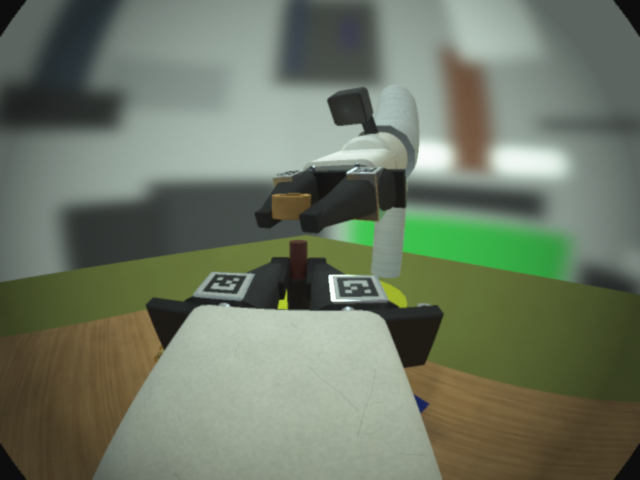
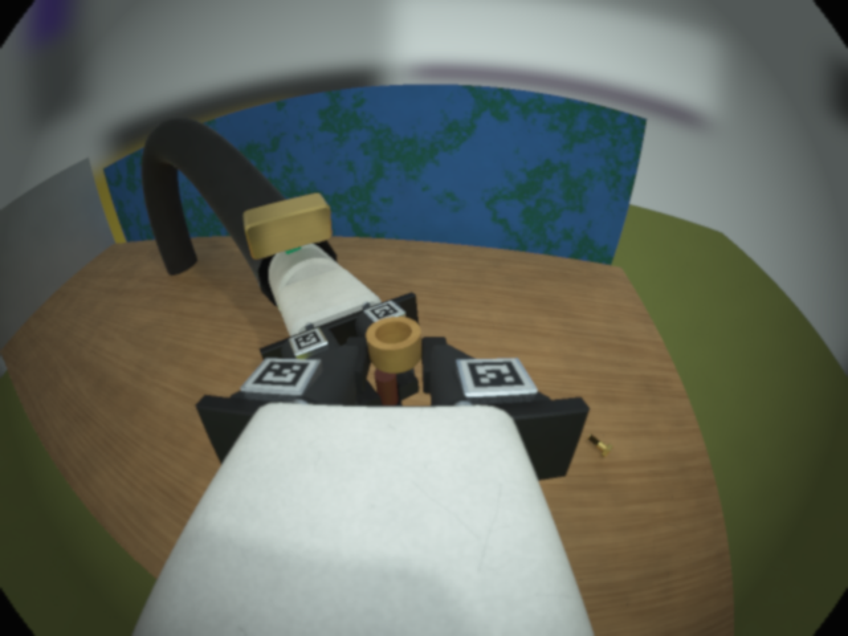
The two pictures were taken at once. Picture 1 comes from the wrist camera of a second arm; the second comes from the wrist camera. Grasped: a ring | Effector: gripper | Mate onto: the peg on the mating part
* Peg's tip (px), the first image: (298, 241)
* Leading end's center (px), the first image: (291, 216)
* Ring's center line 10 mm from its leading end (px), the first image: (291, 196)
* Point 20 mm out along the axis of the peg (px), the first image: (298, 200)
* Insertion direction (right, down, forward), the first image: [-0.02, 0.98, 0.17]
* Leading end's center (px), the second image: (396, 355)
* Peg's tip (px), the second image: (384, 373)
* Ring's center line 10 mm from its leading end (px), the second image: (393, 334)
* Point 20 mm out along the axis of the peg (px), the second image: (380, 336)
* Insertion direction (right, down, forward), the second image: [-0.01, 0.77, 0.63]
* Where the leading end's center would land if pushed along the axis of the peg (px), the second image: (397, 375)
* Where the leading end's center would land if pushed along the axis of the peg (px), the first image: (291, 240)
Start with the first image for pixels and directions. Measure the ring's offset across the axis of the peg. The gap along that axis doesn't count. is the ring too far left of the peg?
yes
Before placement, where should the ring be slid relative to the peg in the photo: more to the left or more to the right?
It should be slid more to the right.
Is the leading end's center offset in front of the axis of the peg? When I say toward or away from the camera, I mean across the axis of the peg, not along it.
No
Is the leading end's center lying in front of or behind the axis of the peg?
Behind
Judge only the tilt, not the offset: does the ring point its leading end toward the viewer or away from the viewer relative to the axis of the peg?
Away
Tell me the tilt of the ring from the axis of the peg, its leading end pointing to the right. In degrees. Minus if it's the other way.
0.8
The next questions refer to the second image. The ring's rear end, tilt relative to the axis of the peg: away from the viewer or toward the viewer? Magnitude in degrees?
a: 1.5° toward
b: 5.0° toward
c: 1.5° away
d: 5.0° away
d
